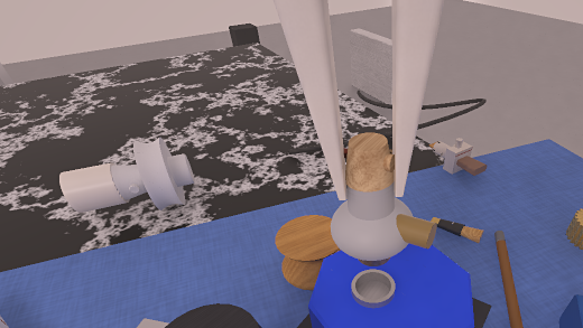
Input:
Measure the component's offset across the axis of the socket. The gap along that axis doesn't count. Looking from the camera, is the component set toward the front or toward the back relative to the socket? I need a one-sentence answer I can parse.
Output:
It is set toward the front.

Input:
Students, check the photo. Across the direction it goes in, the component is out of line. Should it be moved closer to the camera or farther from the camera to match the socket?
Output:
Farther

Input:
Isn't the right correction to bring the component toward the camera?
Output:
No

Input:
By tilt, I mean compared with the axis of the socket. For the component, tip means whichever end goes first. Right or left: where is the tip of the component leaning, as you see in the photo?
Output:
right

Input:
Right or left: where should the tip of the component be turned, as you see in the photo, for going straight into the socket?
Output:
left
